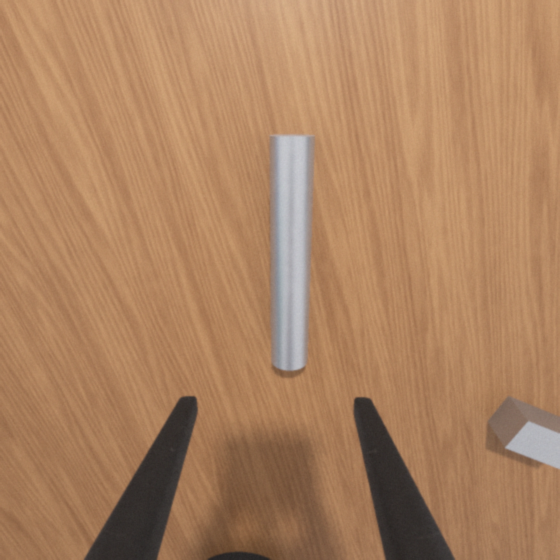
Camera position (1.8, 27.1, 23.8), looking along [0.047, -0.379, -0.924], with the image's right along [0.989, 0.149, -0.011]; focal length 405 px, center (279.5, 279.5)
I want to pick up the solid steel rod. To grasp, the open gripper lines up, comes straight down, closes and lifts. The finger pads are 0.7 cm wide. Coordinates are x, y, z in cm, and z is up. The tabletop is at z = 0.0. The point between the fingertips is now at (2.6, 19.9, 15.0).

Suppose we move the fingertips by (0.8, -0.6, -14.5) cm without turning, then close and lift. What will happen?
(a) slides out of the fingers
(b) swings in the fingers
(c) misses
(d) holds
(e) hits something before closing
d

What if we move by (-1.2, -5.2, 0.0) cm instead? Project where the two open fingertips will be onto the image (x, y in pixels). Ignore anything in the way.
(147, 529) and (279, 530)

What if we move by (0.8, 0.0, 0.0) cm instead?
(226, 407) and (382, 408)

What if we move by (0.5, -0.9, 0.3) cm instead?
(210, 439) and (365, 440)
